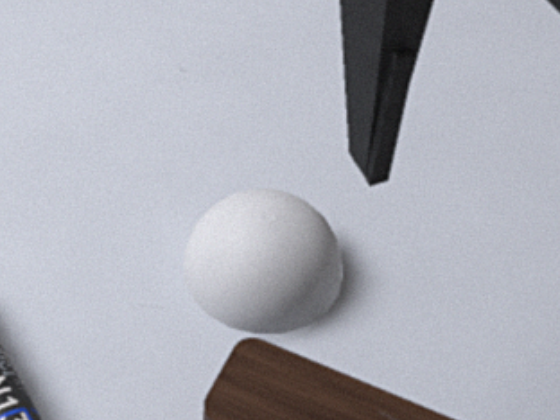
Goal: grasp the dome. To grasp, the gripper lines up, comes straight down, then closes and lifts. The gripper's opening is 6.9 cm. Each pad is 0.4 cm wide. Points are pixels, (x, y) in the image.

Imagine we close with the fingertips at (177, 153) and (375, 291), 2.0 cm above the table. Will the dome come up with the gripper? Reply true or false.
false
